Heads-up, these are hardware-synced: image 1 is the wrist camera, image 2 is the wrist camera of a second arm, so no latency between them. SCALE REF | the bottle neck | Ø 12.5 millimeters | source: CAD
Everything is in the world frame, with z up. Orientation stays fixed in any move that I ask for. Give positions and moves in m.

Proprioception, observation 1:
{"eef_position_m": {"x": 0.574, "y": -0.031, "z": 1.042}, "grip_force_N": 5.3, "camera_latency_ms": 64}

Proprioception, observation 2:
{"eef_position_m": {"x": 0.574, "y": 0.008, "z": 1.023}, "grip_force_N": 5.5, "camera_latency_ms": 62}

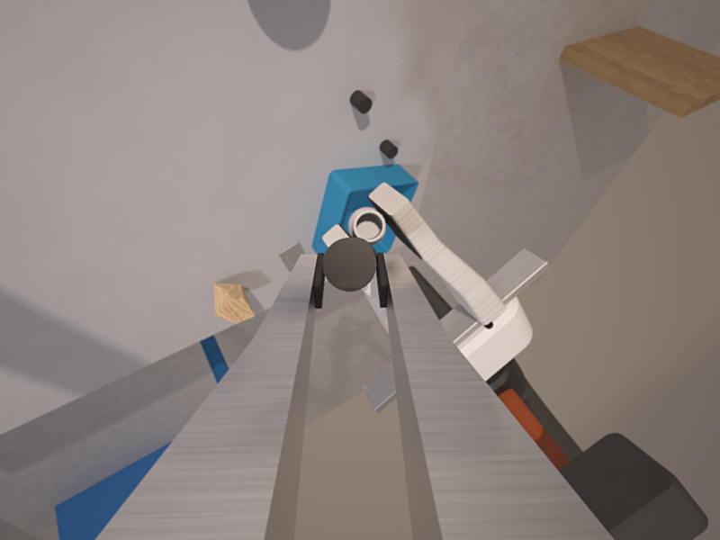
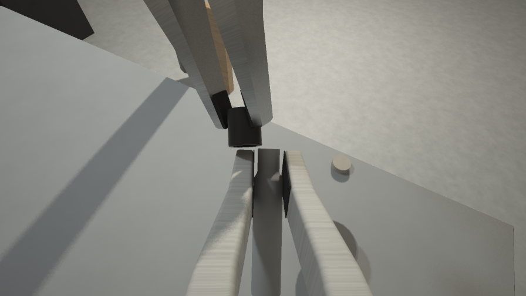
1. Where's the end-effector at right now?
{"x": 0.574, "y": 0.008, "z": 1.023}
